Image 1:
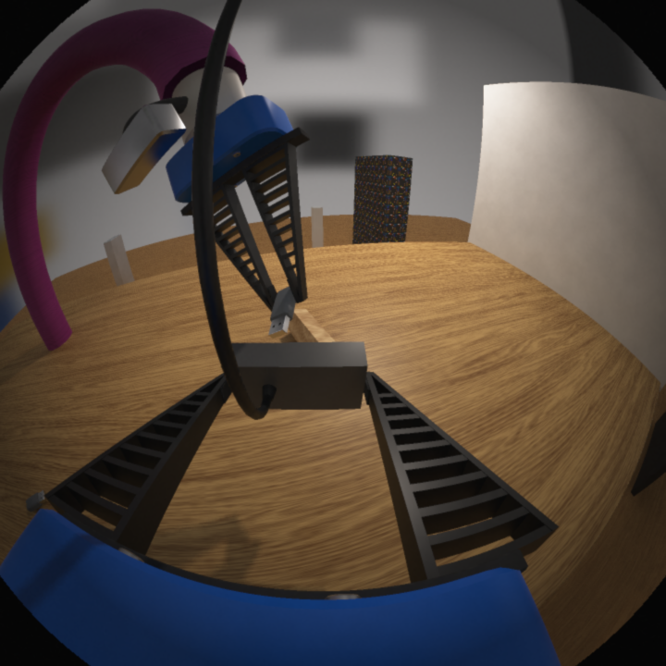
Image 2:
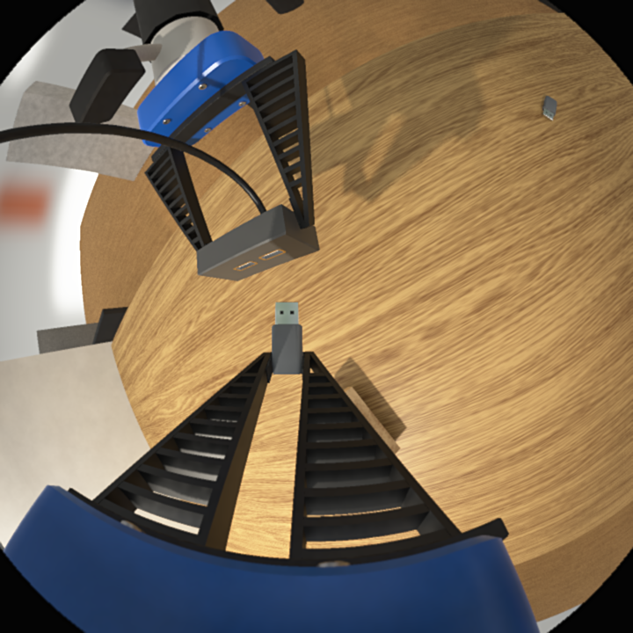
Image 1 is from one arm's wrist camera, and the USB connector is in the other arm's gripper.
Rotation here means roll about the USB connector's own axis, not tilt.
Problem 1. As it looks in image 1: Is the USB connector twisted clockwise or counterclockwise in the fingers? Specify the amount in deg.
5° counterclockwise
